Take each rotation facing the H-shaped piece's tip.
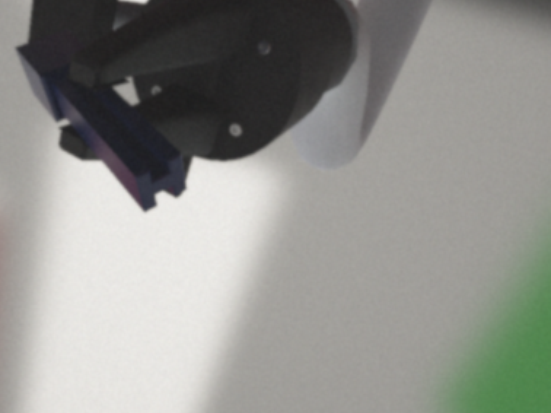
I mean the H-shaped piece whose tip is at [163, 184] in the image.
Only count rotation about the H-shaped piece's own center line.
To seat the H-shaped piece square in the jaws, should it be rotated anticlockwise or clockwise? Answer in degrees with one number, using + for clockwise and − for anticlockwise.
25.1
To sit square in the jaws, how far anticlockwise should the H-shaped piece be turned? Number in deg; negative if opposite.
-25.1
